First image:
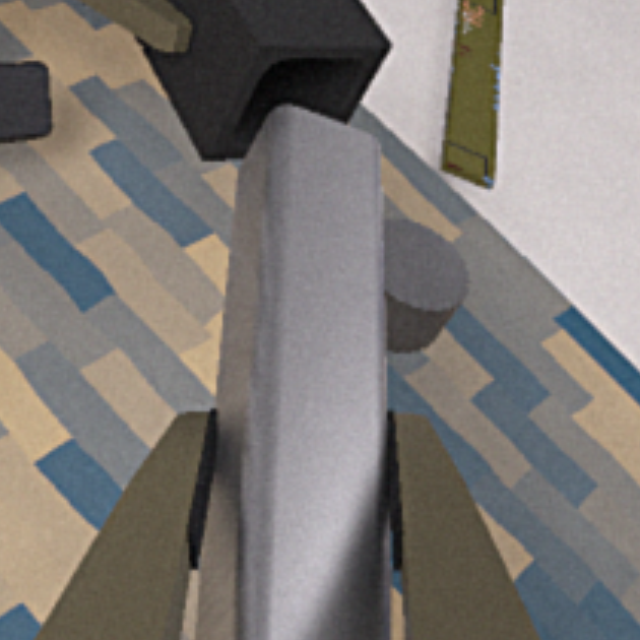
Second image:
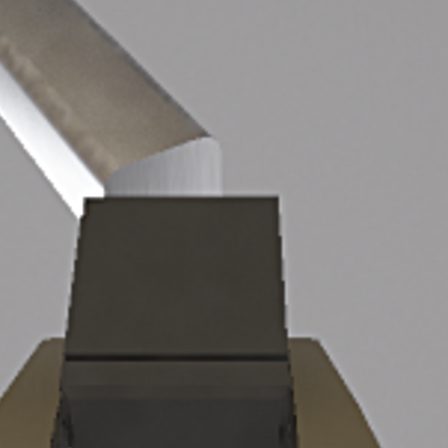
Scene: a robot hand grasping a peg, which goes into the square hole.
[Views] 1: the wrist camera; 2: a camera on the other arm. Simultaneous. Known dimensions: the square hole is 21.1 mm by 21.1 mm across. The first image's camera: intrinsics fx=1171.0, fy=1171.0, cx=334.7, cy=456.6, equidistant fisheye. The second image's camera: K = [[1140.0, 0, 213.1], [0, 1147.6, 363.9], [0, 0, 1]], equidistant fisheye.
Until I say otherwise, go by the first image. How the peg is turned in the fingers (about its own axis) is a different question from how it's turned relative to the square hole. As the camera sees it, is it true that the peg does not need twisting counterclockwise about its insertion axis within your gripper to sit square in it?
No
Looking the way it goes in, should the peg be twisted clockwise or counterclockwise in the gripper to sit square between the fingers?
It should be twisted counterclockwise in the gripper.
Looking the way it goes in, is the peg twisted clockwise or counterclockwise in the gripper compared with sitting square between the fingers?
It's twisted clockwise in the gripper.
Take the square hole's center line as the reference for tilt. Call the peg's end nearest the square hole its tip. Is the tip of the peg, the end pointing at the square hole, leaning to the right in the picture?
Yes
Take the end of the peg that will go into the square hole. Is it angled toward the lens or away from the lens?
Away from the lens
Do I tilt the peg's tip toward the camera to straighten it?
Yes.
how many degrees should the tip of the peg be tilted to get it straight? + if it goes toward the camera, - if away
+22.1°
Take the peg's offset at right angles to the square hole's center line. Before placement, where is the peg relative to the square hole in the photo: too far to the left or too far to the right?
It's too far to the left.
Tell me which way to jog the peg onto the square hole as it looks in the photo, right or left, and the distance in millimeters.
Right, 3.9 millimeters
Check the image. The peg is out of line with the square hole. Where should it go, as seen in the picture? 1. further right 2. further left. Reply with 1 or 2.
1
